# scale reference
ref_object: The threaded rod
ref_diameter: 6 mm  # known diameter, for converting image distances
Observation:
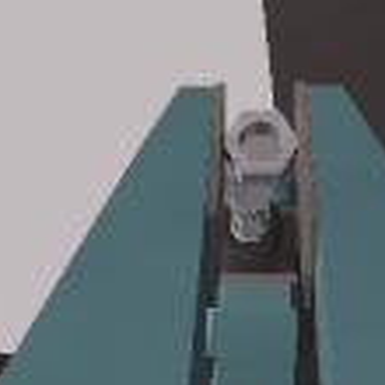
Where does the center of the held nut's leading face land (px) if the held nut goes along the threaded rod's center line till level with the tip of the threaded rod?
x=260, y=154
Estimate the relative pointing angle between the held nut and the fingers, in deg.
47
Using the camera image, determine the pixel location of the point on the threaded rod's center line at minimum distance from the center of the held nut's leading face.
x=250, y=193
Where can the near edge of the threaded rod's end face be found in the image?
x=249, y=212
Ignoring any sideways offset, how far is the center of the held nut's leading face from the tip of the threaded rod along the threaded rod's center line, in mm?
0.2 mm
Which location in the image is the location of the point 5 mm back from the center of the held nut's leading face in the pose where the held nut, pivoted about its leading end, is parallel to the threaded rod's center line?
x=261, y=141
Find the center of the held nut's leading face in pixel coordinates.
x=260, y=154
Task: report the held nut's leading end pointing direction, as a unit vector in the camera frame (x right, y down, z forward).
[0.00, 0.39, 0.92]
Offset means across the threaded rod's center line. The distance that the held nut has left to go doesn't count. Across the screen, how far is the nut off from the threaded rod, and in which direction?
1.4 mm to the right
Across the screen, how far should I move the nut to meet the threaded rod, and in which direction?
1.4 mm to the left
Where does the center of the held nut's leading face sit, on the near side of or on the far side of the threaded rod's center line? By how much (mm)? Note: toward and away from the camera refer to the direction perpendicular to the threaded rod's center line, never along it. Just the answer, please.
6.1 mm to the far side
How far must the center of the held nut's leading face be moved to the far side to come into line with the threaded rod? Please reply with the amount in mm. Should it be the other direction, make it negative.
-6.1
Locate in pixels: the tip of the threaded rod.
x=250, y=193
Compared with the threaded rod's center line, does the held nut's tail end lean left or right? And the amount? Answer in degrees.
1 degree left
